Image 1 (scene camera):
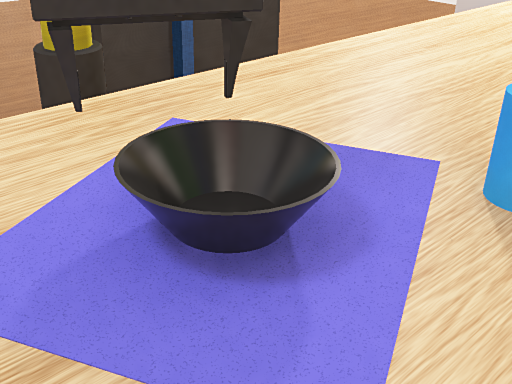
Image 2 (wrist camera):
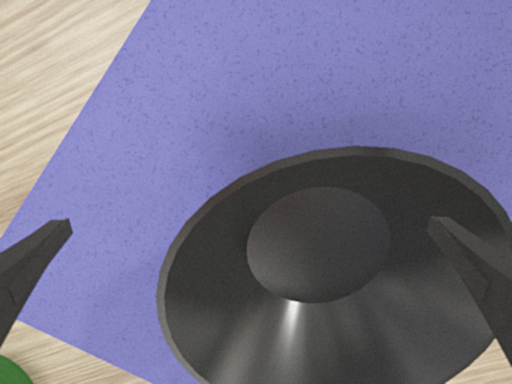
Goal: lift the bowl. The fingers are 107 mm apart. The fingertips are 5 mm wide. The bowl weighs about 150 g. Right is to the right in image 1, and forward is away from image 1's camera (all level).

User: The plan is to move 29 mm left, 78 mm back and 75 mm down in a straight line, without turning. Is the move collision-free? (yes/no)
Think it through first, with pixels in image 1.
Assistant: Path of the gripper's tip: (156, 103) to (103, 244)
Height above the table: 73 mm to -2 mm
After 104 mm, a finger hits the bowl at (184, 223).
Answer: no
